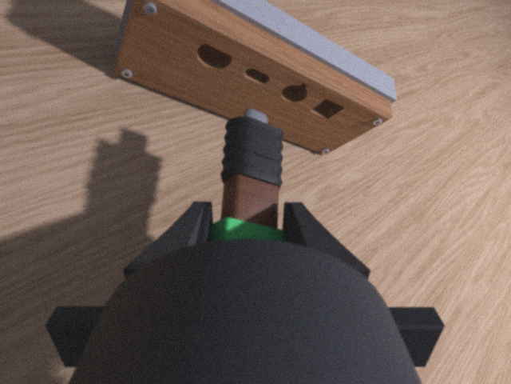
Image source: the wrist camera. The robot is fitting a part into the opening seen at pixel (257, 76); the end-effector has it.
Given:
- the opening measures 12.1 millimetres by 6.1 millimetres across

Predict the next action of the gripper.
Shift the part 11.4 mm to the far side. Then push it straight in.

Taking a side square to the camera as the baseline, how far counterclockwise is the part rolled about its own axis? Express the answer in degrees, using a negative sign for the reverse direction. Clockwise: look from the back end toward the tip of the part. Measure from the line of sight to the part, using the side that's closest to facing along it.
-29.7

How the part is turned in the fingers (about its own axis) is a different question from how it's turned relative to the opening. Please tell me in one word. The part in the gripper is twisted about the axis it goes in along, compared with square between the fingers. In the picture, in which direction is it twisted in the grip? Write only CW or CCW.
CW
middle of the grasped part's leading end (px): (255, 113)
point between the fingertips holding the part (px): (247, 220)
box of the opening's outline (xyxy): [244, 69, 269, 83]
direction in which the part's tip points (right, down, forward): [0.05, -0.93, 0.36]
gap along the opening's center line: 28.4 mm
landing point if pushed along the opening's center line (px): (258, 57)
